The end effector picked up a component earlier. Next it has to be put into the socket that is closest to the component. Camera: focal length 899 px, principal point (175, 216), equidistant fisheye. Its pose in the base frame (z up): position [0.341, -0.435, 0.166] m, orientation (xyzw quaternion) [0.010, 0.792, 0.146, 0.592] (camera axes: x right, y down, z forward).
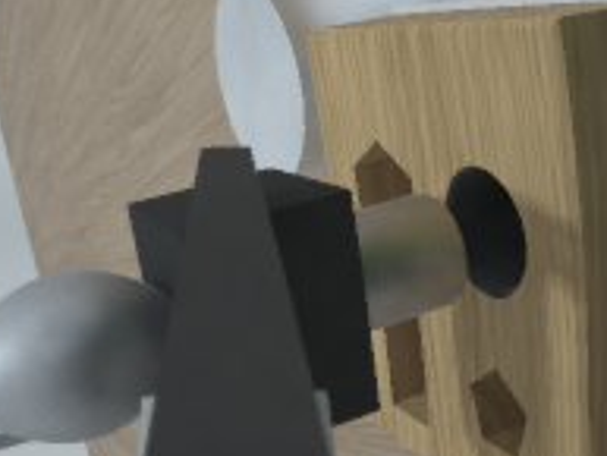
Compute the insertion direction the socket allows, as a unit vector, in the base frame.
[0.00, 0.00, -1.00]
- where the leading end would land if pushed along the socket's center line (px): (483, 232)
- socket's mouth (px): (483, 232)
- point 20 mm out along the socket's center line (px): (389, 262)
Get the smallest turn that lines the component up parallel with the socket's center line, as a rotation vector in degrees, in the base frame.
[0, 0, 0]
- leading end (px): (434, 248)
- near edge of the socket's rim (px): (519, 221)
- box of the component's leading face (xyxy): [405, 194, 467, 301]
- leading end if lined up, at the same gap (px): (434, 248)
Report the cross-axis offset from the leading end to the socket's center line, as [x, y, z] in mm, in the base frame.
[0.0, 0.0, 0.0]
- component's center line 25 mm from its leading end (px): (306, 288)
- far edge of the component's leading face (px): (410, 256)
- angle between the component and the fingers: 68 degrees
